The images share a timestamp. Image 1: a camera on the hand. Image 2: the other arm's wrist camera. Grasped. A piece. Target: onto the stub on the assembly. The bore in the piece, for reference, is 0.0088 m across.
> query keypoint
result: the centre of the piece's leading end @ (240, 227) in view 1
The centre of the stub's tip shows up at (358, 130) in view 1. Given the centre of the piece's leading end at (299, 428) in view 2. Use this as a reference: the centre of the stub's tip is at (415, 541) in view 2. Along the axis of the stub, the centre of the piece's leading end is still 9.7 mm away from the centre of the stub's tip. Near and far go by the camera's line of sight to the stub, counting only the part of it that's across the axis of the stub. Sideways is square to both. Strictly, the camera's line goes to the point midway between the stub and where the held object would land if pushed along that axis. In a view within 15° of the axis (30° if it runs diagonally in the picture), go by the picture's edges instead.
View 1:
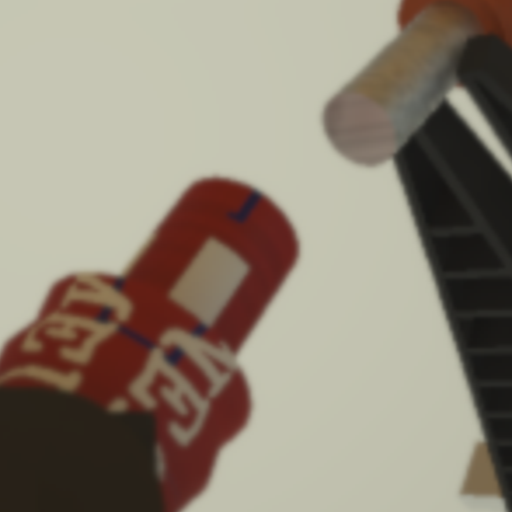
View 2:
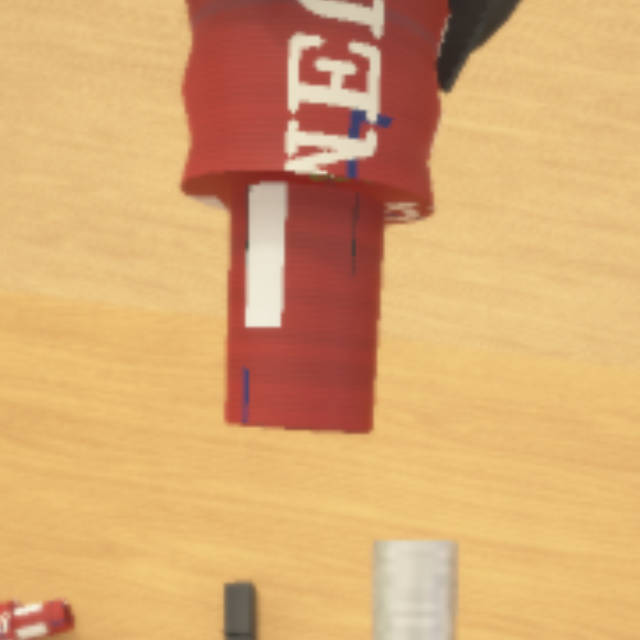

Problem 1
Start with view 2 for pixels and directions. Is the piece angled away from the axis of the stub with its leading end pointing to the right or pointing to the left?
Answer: Left
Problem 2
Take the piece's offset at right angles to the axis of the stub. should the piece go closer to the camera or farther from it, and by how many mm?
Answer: farther from the camera, 3.7 mm
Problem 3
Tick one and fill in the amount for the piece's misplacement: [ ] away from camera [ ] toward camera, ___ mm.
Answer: Toward camera, 3.7 mm
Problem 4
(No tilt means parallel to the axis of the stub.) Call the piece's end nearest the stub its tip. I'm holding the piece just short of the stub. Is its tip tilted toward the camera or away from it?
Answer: Away from the camera.
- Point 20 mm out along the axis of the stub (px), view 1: (246, 242)
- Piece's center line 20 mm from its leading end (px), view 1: (137, 371)
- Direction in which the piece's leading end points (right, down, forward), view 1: [0.53, -0.59, 0.61]
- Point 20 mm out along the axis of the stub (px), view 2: (420, 322)
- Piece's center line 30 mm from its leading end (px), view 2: (315, 54)
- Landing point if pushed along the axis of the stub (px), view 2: (298, 538)
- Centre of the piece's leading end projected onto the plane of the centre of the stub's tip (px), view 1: (291, 177)
